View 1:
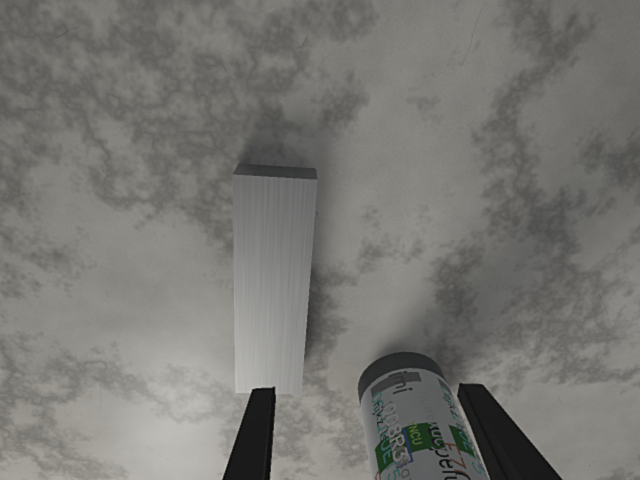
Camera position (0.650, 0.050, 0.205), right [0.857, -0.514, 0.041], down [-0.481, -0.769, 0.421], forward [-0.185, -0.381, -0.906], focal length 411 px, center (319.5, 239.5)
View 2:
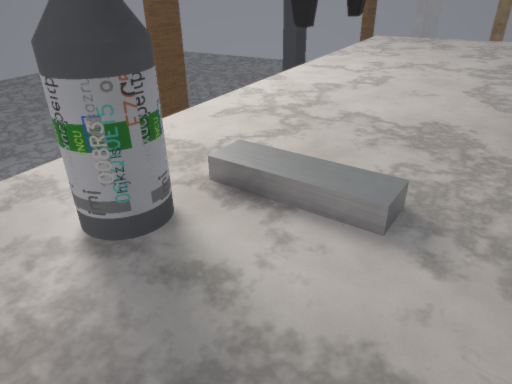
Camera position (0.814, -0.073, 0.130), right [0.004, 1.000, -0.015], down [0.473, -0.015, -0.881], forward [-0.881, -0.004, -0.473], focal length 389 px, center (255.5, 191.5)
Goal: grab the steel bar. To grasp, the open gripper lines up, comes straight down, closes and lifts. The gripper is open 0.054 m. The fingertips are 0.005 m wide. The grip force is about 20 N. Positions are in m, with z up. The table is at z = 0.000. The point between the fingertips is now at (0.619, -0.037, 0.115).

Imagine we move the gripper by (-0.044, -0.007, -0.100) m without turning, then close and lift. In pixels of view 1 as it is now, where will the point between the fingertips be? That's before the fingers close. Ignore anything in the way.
(274, 294)

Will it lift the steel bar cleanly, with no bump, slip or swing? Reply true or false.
true
